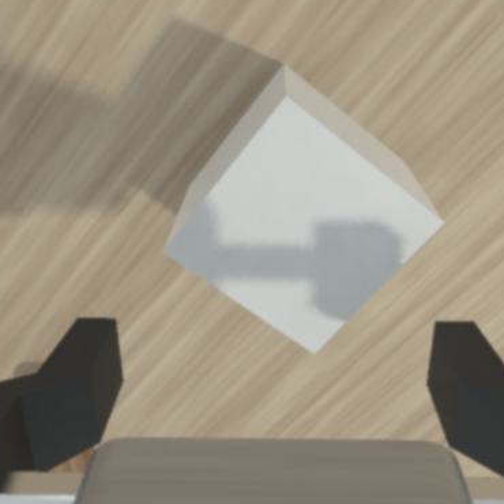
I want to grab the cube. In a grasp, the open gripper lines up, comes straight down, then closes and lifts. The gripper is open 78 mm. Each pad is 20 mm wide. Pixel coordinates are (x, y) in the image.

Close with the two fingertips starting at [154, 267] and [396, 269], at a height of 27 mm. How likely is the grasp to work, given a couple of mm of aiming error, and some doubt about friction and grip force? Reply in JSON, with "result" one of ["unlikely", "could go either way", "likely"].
{"result": "unlikely"}
